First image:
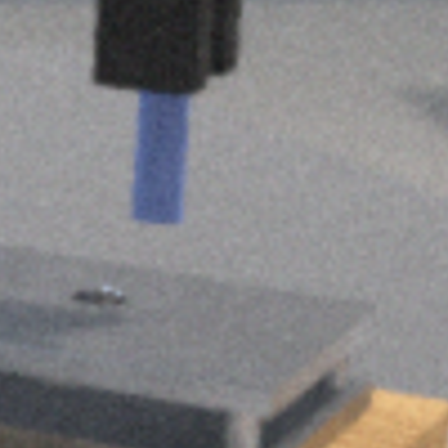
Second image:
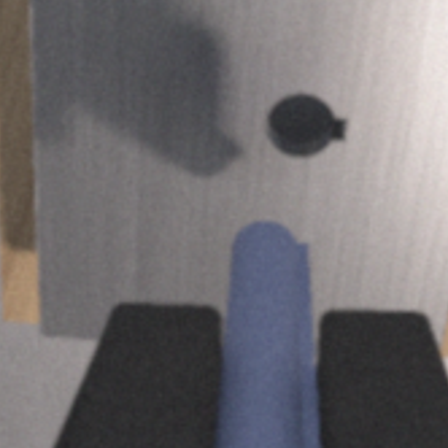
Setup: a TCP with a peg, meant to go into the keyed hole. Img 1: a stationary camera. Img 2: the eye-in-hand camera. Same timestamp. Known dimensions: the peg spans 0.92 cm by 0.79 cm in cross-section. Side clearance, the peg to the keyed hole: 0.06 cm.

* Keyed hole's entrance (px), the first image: (98, 297)
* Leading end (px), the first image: (156, 219)
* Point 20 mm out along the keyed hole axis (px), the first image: (105, 172)
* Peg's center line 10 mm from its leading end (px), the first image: (160, 155)
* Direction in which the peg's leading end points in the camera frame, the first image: [-0.06, 1.00, 0.04]
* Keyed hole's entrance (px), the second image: (301, 126)
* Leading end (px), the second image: (264, 248)
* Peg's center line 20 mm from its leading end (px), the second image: (261, 356)
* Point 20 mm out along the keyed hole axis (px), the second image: (303, 201)
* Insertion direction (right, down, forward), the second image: [0.01, -0.45, 0.89]
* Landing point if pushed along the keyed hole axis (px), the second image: (267, 190)
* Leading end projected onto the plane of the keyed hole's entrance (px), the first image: (151, 312)
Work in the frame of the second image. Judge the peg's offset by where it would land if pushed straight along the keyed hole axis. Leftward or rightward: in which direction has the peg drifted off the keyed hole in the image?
Leftward
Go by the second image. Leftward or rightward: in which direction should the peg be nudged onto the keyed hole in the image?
Rightward
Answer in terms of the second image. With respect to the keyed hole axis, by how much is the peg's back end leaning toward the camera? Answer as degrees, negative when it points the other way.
0
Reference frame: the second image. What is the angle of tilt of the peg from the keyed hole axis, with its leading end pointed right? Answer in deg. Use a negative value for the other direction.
0
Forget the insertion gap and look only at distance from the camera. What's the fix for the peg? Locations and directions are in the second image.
Move it toward the camera.
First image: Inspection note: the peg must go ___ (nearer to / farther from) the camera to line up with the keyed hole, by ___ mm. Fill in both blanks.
Farther from, 6 mm
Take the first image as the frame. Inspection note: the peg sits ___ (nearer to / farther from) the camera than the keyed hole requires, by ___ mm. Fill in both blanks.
Nearer to, 6 mm
